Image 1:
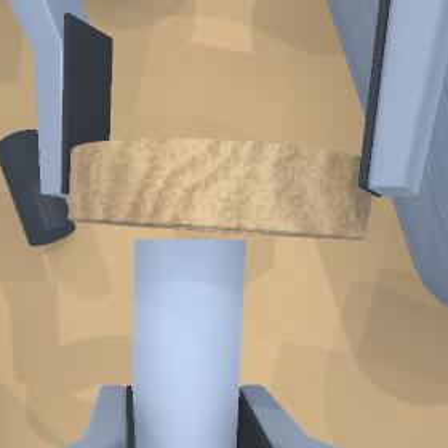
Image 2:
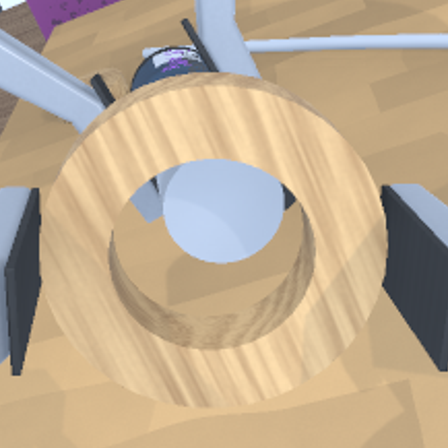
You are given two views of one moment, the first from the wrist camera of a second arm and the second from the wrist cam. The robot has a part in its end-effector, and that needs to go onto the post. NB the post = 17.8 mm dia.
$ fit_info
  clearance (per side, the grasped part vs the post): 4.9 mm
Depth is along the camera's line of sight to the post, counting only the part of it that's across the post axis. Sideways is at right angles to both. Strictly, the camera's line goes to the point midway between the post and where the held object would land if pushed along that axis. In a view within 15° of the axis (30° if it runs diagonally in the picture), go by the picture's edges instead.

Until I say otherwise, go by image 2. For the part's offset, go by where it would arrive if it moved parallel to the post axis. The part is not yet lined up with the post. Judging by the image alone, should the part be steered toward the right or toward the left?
Toward the right

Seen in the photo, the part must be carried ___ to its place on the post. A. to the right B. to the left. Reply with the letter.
A

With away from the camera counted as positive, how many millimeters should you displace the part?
-2.1 mm

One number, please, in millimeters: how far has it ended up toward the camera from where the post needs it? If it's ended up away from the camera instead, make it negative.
-2.1 mm

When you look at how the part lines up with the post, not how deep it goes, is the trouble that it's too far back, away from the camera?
Yes

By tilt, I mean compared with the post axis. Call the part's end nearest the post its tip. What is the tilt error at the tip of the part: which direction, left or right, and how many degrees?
Right, 3°

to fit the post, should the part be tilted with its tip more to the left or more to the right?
left

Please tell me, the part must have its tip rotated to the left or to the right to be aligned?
To the left.
